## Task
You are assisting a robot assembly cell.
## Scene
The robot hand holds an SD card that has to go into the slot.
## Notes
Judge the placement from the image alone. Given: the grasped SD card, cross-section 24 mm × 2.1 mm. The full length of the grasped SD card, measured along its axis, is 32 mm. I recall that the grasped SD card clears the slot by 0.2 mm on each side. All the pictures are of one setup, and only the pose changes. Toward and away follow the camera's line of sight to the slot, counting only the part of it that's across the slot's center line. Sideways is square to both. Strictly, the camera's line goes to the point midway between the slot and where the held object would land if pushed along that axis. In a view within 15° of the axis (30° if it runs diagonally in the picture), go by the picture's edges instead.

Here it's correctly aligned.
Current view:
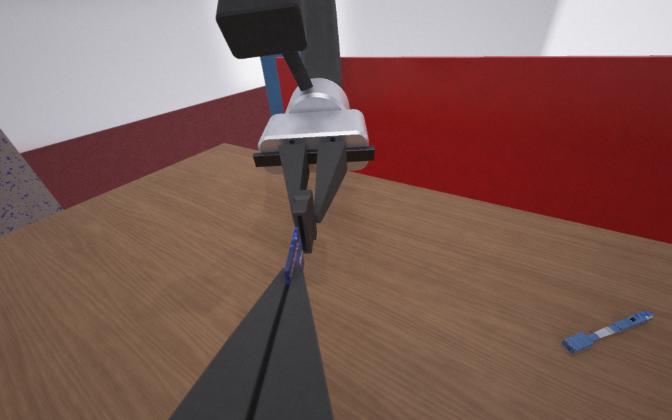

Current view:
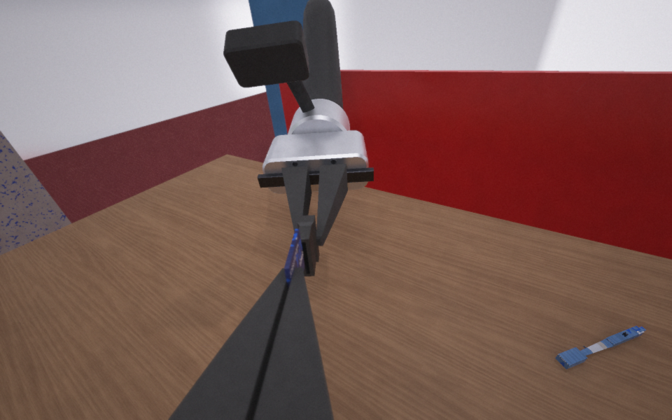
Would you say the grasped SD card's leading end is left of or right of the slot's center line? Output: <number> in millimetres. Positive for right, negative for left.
-4.3
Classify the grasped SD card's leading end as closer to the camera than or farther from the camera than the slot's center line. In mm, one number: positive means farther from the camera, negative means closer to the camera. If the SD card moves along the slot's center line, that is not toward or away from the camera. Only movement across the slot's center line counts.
-16.2
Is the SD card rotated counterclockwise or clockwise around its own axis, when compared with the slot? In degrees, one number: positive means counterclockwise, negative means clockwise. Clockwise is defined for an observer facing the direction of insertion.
0
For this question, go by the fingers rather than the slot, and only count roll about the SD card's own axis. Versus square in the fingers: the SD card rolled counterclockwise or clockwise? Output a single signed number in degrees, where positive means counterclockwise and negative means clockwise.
0
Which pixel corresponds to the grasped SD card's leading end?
(300, 247)

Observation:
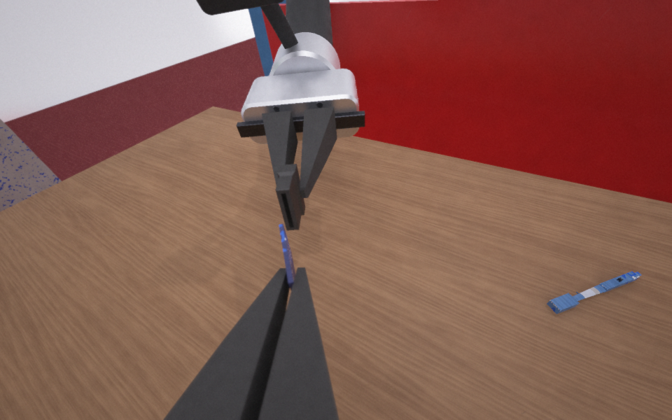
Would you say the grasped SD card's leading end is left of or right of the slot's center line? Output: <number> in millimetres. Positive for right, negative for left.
+1.6
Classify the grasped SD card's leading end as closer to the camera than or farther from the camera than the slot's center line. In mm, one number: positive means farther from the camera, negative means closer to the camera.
+3.8
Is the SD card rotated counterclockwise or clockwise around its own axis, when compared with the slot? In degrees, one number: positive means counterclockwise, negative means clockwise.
-2
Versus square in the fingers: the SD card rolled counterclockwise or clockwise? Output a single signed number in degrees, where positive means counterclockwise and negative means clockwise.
-1
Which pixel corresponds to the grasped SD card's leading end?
(285, 238)

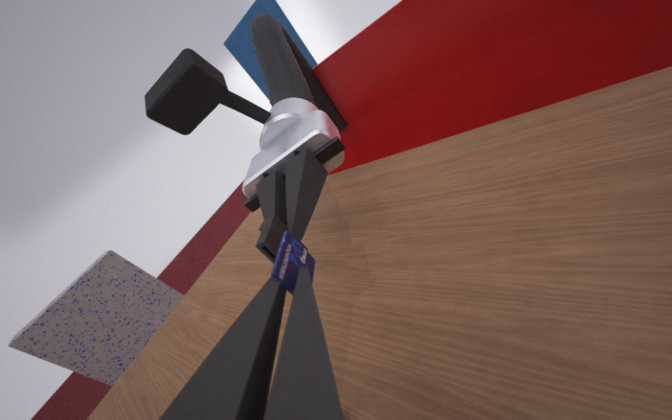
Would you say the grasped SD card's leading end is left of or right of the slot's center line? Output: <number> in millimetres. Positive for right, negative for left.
+9.7
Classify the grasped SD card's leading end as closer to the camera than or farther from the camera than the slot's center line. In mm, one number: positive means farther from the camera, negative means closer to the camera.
-14.3
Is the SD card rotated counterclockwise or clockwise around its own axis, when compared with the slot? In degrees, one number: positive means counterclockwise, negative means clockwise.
-1
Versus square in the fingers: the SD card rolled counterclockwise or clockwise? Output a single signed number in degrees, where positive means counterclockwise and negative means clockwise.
+31
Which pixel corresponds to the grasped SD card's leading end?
(300, 246)

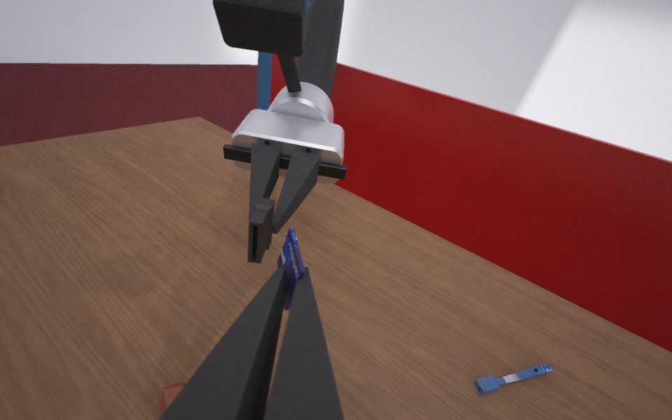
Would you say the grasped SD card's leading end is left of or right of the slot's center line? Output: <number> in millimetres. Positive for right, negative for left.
+15.5
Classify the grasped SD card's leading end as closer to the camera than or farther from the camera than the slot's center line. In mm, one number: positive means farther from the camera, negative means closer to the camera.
-10.9
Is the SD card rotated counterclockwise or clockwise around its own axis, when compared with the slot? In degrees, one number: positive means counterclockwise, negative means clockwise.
-11
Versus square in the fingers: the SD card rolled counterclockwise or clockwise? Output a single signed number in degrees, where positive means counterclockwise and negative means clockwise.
-26
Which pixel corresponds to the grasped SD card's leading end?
(285, 245)

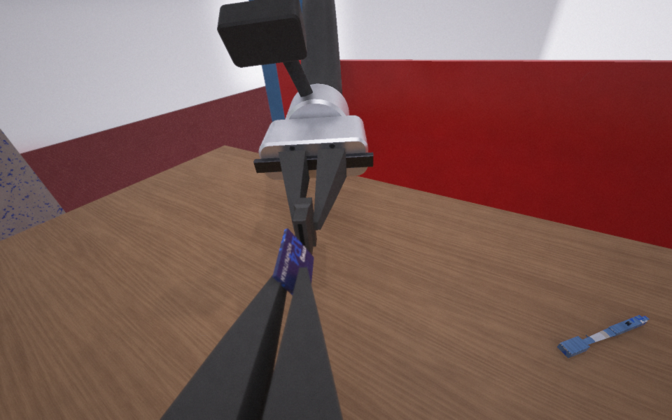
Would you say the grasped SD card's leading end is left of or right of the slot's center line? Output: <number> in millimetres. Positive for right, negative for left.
-1.1
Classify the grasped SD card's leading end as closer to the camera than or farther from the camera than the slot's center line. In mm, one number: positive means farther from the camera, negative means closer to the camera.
-7.1
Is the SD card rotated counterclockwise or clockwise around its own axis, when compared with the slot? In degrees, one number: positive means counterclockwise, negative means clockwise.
+28
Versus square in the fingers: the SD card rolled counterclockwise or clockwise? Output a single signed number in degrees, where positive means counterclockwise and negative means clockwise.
+28
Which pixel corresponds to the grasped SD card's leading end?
(299, 243)

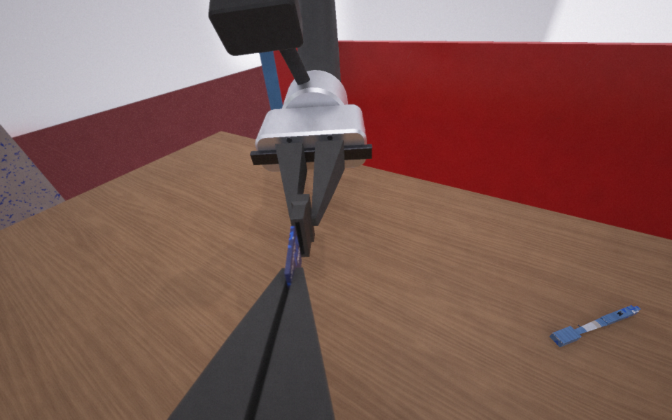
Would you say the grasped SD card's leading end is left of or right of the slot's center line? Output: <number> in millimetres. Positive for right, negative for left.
-1.5
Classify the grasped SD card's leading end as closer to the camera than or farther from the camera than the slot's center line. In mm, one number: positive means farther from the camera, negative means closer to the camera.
-6.4
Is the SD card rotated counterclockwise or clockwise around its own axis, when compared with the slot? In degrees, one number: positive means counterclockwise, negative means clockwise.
+1
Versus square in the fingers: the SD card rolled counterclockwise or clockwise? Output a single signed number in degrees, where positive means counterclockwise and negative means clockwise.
+1
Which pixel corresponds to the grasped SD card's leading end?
(296, 243)

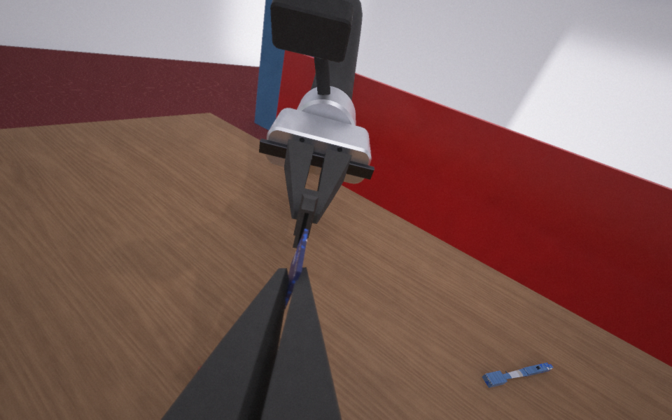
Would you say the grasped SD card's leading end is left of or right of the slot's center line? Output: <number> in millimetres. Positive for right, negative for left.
+0.1
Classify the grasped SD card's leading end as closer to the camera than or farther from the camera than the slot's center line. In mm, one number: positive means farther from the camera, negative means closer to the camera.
-2.1
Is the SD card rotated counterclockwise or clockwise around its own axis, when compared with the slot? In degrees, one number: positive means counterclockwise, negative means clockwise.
-7
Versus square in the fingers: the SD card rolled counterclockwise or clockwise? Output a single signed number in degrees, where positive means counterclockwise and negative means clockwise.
-25
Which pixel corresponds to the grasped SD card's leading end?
(299, 246)
